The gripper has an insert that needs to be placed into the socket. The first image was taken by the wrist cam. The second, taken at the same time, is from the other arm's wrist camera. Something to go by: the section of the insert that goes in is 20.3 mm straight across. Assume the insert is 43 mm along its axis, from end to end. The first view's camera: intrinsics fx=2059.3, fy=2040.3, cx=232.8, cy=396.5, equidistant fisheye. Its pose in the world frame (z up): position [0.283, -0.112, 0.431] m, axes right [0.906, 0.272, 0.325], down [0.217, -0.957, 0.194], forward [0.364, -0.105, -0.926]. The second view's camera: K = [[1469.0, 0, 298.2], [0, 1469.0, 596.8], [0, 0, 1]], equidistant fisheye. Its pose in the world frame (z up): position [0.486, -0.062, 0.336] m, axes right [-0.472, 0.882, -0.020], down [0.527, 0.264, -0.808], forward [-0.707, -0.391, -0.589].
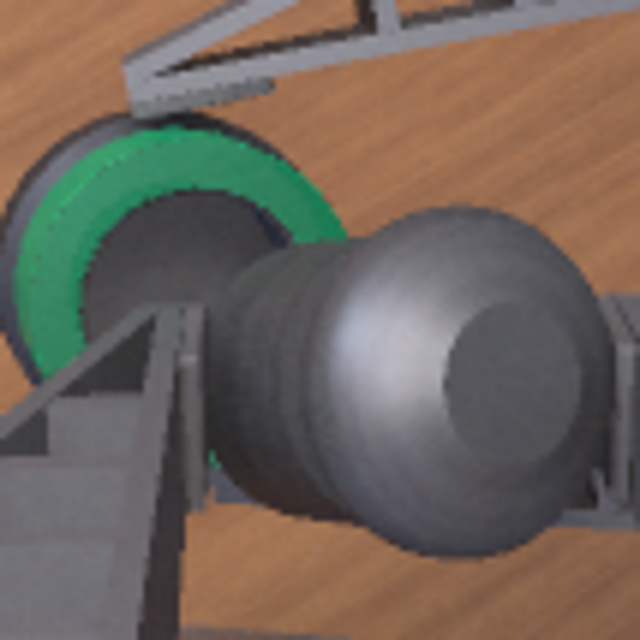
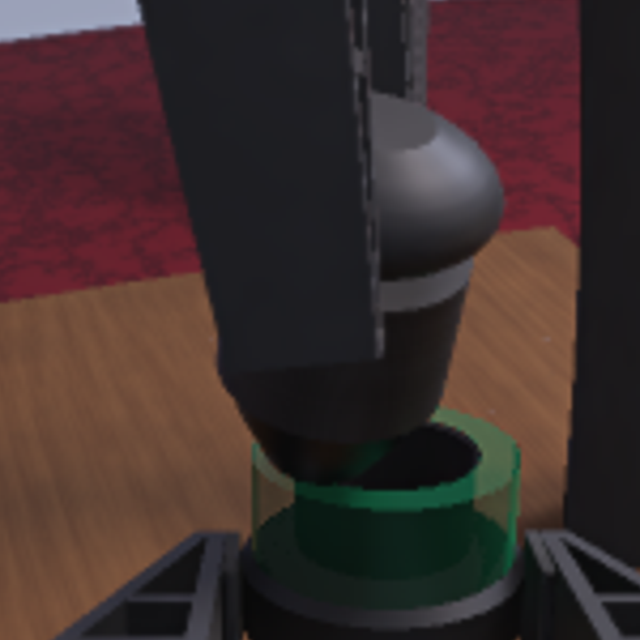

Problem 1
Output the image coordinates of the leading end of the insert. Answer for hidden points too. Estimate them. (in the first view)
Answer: (263, 380)
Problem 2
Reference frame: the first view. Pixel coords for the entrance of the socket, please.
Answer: (197, 305)
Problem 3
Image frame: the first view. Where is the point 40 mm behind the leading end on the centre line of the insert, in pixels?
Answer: (495, 383)
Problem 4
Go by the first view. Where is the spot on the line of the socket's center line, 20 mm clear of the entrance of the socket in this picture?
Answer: (242, 342)
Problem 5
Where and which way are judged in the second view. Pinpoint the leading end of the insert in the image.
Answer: (316, 449)
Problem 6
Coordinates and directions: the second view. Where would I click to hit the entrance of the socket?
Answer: (386, 450)
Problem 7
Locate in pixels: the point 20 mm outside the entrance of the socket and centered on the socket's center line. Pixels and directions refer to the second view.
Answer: (390, 289)
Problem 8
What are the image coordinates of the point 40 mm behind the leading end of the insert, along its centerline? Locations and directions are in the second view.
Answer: (369, 142)
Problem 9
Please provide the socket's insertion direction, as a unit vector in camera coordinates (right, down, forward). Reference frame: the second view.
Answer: [0.00, 0.87, 0.49]
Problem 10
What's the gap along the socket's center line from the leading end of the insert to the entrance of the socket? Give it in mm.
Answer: 2.0 mm
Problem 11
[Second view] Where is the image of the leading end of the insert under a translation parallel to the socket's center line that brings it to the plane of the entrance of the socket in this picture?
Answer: (316, 465)
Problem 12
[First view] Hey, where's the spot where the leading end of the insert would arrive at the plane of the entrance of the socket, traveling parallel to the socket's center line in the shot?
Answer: (258, 376)
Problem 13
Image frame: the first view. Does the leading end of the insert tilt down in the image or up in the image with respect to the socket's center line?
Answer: down
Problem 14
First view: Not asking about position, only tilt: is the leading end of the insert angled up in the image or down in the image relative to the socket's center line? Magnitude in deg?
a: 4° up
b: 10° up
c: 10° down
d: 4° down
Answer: c
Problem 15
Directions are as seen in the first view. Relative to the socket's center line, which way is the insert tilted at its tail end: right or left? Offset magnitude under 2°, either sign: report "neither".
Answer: right
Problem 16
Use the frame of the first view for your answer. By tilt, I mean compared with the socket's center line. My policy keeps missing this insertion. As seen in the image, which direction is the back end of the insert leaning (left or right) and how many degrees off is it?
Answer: Right, 14 degrees
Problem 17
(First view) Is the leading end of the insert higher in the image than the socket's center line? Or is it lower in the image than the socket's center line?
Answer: lower
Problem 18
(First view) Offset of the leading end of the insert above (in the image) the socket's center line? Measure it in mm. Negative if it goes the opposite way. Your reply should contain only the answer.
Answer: -7.2
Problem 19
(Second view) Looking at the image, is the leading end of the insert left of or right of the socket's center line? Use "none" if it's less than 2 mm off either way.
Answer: left
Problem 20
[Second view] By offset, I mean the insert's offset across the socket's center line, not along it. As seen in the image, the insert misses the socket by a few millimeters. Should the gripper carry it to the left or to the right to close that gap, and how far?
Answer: To the right, 8.1 mm
